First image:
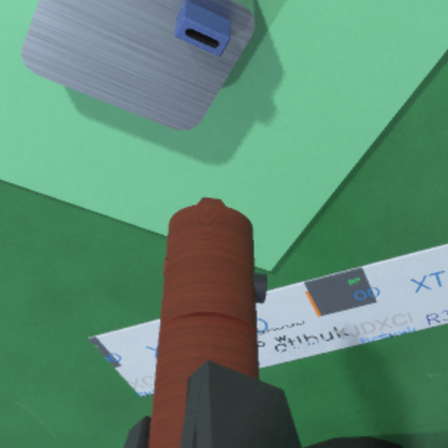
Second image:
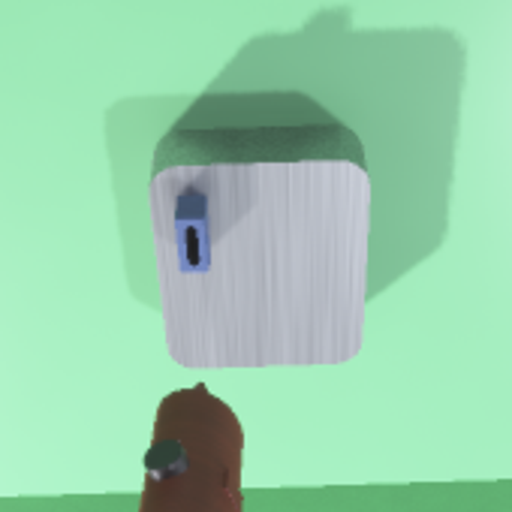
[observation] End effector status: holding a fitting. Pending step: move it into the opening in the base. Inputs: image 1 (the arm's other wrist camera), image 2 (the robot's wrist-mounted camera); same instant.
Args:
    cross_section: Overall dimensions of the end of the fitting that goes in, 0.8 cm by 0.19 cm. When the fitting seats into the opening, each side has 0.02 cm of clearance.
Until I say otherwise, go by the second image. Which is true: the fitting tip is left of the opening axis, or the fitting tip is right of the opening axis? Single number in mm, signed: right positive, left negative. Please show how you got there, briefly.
Tip at (204, 391), opening at (192, 246)
Gap along the axis ≈ 47.8 mm
Pushed straight in, it lands at (211, 216)
Its miss has a component of 17.5 px right
Scale that way ≈ 5.56 px/mm
Offset = 17.5 / 5.56 = 3.1 mm
Final answer: +3.1

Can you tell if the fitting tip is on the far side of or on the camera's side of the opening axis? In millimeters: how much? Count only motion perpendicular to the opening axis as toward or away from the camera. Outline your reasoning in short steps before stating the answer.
The second image: tip at (204, 391), opening at (192, 246)
The first image: tip at (211, 199), opening at (202, 38)
Let g be the gap along the axis, d the offset away from the second image's camera, and s the offset to the right in the second image
s ≈ 3.1 mm
In the second image it looks 20.1 mm out along the axis: 0.54 g + 0.84 d - 0.01 s = 20.1
In the first image it looks 29.4 mm out along the axis: 0.51 g - 0.39 d + 0.76 s = 29.4
Solving: g = 47.8 mm, d = -6.8 mm
Final answer: camera's side, 6.8 mm

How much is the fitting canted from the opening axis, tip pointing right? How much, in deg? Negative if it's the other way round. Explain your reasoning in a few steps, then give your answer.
Tip at (204, 391)
20 mm back along its center line: (191, 494)
If it were straight, that would be at (200, 493)
The difference has a component of 9.0 px left
At about 7.88 px/mm, that's 9.0 / 7.88 = 1.1 mm
Its back end leans asin(1.1 / 20) = 3° that way, so its tip points right
Final answer: +3

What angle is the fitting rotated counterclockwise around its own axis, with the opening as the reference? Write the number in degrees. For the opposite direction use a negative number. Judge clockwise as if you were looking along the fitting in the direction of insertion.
+17
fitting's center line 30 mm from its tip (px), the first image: (209, 320)
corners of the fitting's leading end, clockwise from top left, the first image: (202, 196), (221, 199), (221, 202), (201, 200)
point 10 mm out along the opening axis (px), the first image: (200, 62)
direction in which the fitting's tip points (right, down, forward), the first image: [-0.06, -0.65, 0.76]
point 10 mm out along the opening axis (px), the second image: (190, 277)
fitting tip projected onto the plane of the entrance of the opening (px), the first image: (219, 61)

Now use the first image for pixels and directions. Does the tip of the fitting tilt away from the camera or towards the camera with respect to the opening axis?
away

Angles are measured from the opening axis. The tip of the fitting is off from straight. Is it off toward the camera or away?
away
